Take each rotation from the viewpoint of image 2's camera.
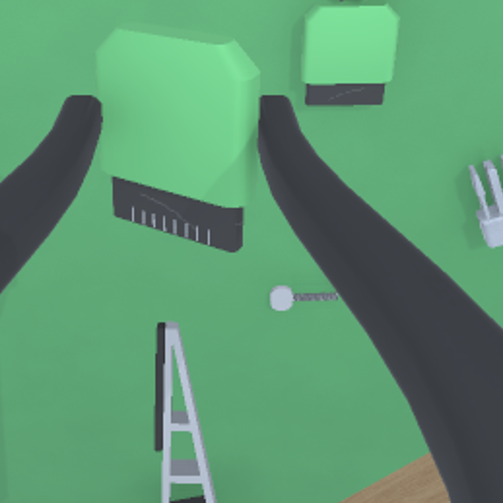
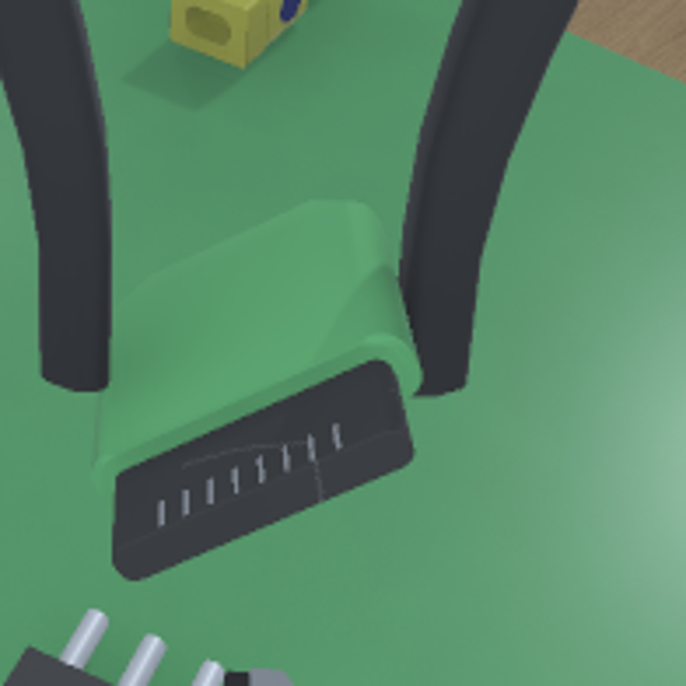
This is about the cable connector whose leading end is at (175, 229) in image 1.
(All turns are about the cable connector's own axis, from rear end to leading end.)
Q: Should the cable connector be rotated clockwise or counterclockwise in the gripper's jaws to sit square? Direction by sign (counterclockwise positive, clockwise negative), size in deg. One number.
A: -30
